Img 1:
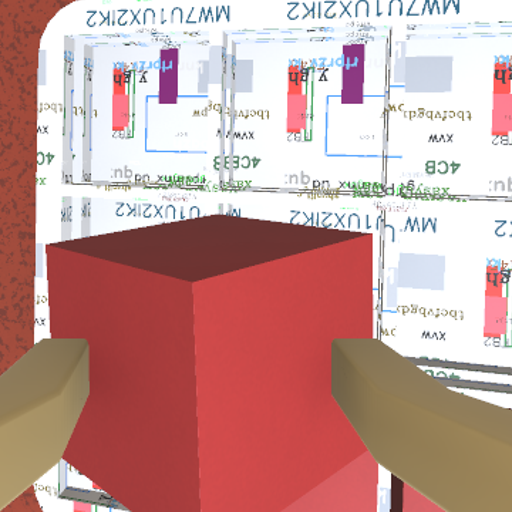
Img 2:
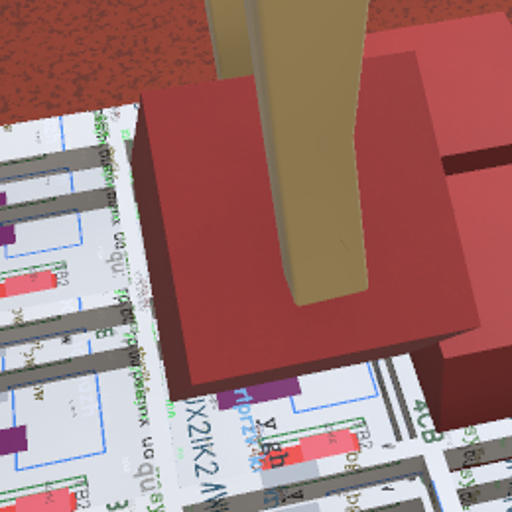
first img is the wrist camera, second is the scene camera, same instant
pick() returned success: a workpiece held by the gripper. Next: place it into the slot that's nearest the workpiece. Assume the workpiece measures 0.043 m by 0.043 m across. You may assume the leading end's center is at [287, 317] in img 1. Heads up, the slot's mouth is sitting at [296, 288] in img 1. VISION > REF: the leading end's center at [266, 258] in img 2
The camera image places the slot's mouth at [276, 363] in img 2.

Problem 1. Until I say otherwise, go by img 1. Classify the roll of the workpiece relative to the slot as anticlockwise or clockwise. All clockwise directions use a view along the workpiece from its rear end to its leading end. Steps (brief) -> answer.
Across its leading end, its midline runs from [285, 222] to [289, 409]
Matched to the slot, that would run from [287, 222] to [287, 408]
So it's rolled about 2° anticlockwise
Answer: Anticlockwise
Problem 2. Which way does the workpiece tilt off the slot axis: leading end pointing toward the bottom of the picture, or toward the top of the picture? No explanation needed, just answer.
Up
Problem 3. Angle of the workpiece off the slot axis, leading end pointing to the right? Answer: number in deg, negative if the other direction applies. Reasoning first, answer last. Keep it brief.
Leading end at [287, 317]
30 mm back along its center line: [188, 354]
If it were straight, that would be at [271, 361]
The difference has a component of 88.5 px to the left
At about 5.37 px/mm, that's 88.5 / 5.37 = 16.5 mm
Its rear end leans asin(16.5 / 30) = 33° that way, so its leading end points to the right
Answer: 33
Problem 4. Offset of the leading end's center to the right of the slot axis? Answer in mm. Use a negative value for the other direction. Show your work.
Leading end at [287, 317], slot at [296, 288]
Gap along the axis ≈ 31.0 mm
Pushed straight in, it lands at [298, 287]
Its miss has a component of 1.6 px to the right
Scale that way ≈ 3.71 px/mm
Offset = 1.6 / 3.71 = 0.4 mm
Answer: 0.4
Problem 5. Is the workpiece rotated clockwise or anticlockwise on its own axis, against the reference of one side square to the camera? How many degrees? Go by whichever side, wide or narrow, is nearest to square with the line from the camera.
Clockwise, 28 degrees
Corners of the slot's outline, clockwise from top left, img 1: [218, 203], [385, 210], [379, 379], [214, 360]
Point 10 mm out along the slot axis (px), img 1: [293, 296]
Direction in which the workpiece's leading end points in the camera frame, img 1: [0.75, -0.08, 0.66]
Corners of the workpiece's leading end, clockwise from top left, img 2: [130, 164], [354, 127], [404, 354], [170, 402]
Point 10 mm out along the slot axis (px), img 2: [273, 332]
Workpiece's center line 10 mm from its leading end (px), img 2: [274, 249]
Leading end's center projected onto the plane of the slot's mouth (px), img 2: [274, 362]
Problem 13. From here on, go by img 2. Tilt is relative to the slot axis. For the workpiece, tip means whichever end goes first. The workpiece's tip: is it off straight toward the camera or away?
Away, by 33°.
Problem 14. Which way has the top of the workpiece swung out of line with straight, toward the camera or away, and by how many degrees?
Toward the camera, 33°
